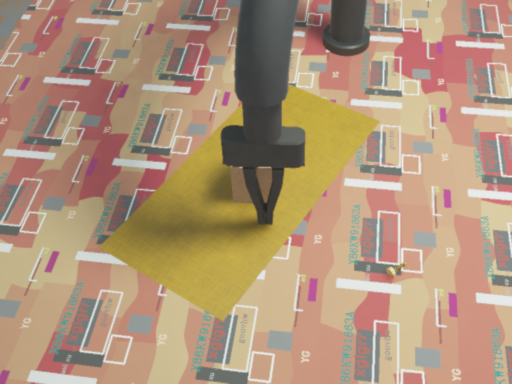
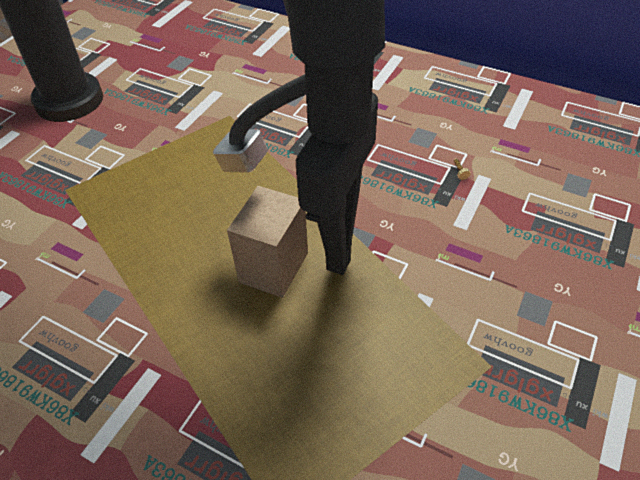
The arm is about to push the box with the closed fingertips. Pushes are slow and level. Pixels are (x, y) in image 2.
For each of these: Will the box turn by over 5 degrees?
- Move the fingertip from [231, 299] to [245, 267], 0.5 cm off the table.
Yes.
